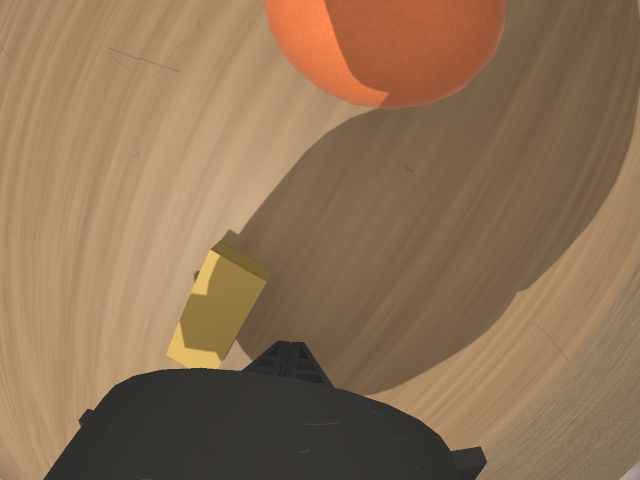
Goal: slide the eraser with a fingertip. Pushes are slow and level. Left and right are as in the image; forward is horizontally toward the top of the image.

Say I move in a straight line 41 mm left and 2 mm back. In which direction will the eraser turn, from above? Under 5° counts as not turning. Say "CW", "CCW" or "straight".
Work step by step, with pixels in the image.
The push goes from [291, 356] to [188, 352].
In the image, it goes mostly left.
The center of mass is at [214, 315].
The push's line passes below the center of mass.
Pushing left, below the center of mass, turns it clockwise.
Answer: CW

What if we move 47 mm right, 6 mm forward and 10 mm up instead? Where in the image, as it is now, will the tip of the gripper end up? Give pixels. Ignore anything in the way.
[425, 357]

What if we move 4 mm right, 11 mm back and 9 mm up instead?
[300, 394]

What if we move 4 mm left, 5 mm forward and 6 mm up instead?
[275, 353]
